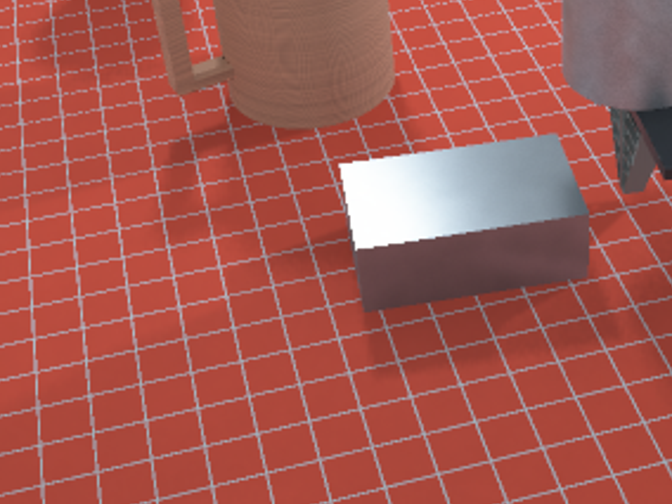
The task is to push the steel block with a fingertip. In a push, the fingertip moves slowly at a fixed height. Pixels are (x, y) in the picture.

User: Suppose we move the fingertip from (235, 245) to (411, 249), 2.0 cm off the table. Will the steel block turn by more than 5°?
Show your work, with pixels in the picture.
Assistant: In the picture, it goes mostly right.
The center of mass is at (462, 220). Projected to the push's height, it's at (462, 214).
The push's line passes below the center of mass.
Pushing right, below the center of mass, turns it counterclockwise.
Answer: Yes.
